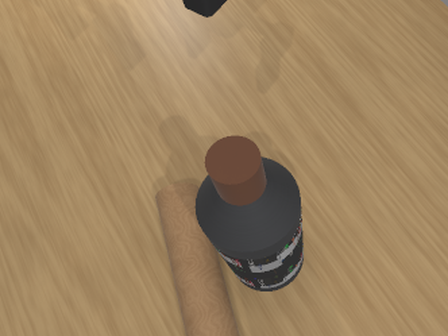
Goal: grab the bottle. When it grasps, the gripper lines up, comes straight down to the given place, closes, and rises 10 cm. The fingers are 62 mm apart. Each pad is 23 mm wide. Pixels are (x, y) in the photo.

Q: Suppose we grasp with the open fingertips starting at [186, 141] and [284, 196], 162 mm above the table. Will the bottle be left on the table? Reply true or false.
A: false
